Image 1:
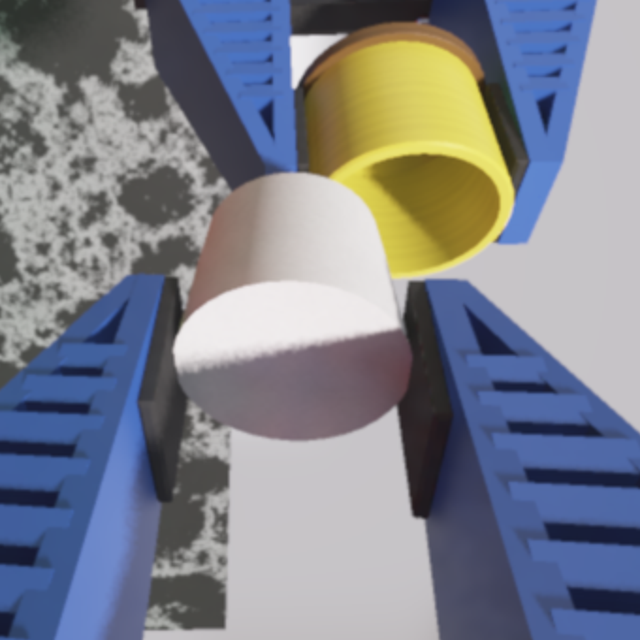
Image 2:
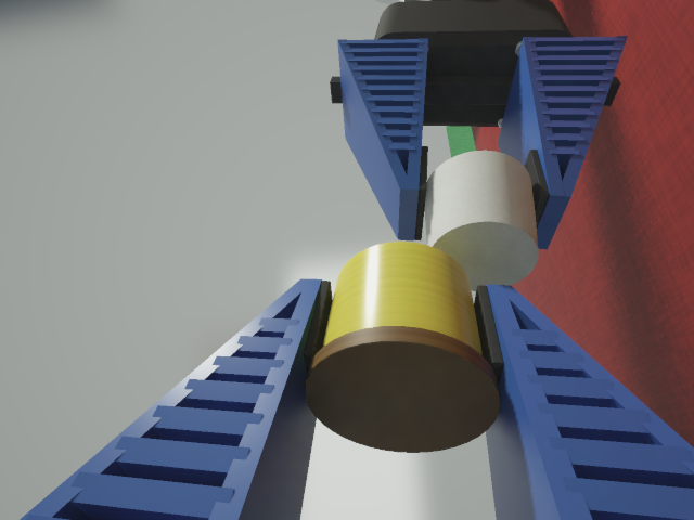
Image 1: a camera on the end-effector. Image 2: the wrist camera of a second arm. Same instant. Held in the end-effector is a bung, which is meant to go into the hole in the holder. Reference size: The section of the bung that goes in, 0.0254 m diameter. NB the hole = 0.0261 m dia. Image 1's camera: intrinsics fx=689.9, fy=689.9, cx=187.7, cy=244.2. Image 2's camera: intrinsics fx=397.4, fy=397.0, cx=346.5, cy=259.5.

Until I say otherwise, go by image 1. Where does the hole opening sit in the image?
(407, 218)
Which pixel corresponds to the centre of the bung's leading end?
(291, 243)
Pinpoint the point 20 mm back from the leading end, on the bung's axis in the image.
(290, 349)
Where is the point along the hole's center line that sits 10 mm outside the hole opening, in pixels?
(418, 270)
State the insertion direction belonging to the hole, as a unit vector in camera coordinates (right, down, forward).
[0.06, -0.75, 0.65]
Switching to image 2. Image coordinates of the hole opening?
(401, 294)
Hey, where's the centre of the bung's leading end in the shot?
(481, 259)
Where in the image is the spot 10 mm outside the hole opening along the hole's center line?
(402, 266)
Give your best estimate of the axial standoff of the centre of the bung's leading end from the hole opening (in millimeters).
8.2 mm
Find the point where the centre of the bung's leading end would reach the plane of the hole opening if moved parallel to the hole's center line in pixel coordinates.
(487, 283)
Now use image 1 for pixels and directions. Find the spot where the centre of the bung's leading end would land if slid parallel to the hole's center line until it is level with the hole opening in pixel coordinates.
(289, 201)
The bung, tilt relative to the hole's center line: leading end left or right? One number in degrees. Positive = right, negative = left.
1
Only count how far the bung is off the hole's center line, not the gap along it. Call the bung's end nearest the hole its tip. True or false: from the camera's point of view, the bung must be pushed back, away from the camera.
True
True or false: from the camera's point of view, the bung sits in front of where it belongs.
True
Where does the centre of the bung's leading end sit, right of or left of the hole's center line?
left
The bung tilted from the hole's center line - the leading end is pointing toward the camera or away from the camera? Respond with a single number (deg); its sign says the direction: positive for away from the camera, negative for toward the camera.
10
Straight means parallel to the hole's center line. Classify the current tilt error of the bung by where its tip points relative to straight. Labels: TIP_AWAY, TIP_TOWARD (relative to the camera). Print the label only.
TIP_AWAY
